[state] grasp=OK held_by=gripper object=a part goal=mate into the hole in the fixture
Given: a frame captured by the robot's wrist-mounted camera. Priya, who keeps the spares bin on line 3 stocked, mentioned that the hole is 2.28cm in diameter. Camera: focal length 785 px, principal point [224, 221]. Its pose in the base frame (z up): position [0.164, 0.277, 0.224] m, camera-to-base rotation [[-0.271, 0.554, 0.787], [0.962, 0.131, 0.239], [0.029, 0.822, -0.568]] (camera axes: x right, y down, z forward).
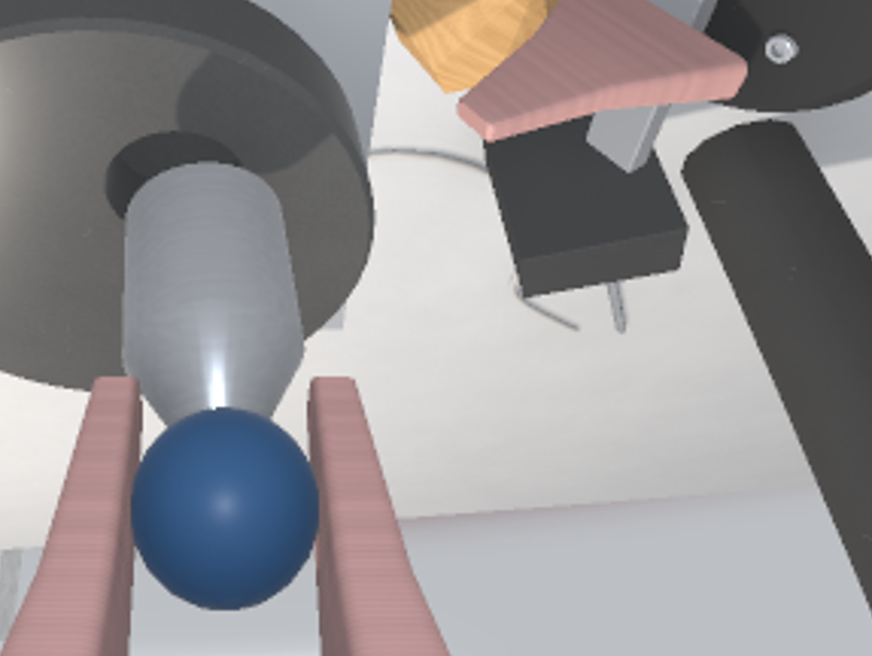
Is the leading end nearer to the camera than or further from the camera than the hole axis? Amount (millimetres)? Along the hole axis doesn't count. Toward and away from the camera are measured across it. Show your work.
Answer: Leading end at [204, 219], hole at [176, 188]
Gap along the axis ≈ 11.4 mm
Pushed straight in, it lands at [203, 167]
Its miss has a component of 20.7 px nearer to the camera
Scale that way ≈ 4.8 px/mm
Offset = 20.7 / 4.8 = 4.3 mm
Answer: 4.3 mm nearer
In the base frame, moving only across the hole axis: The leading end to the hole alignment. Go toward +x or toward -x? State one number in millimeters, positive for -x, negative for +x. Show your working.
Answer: Move to the right ≈ -4.2 mm, along [-0.23, 0.97, 0.01]
Move further from the camera ≈ 4.3 mm, along [0.96, 0.23, 0.19]
x: -4.2 × -0.23 + 4.3 × 0.96 = 5.1 mm
Answer: -5.1
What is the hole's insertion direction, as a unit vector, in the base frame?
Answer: [0.18, 0.05, -0.98]
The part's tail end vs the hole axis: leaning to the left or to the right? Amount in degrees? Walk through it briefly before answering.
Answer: Leading end at [204, 219]
50 mm back along its center line: [229, 573]
If it were straight, that would be at [208, 572]
The difference has a component of 21.5 px to the right
At about 10.08 px/mm, that's 21.5 / 10.08 = 2.1 mm
Its tail end leans asin(2.1 / 50) = 2° that way, so its leading end points to the left
Answer: 2 degrees right
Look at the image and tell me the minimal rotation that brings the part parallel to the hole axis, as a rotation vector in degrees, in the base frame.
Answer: [2, 0, 0]
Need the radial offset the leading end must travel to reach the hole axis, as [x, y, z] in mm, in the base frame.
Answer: [5.1, -3.1, 0.8]
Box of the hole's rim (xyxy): [104, 131, 247, 238]
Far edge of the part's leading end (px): [202, 268]
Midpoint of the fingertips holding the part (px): [224, 394]
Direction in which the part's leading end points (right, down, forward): [-0.07, -0.71, 0.71]
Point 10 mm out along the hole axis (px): [175, 233]
